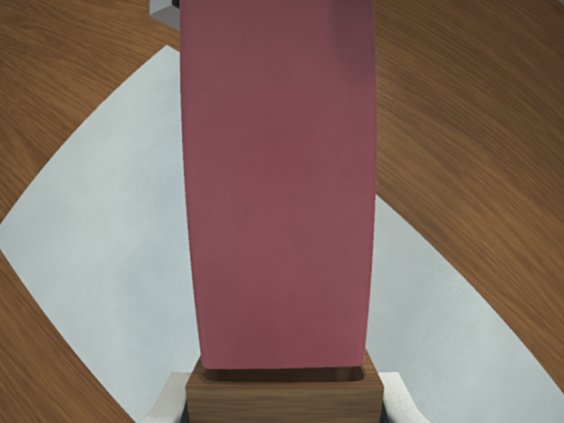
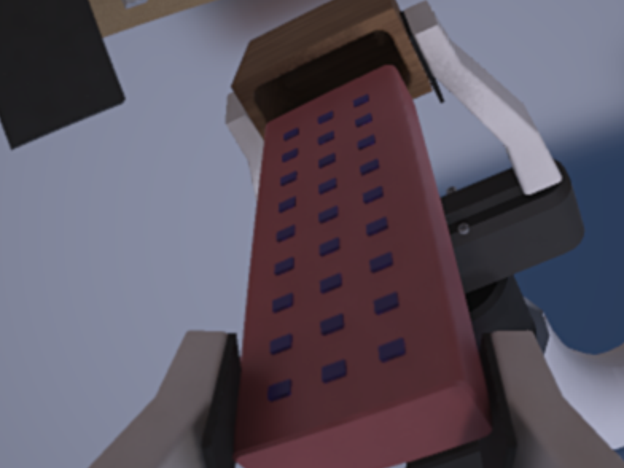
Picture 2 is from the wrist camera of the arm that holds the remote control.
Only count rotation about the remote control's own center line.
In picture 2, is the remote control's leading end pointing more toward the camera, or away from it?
Away

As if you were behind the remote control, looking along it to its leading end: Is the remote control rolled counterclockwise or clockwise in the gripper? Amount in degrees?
Counterclockwise, 27.0°
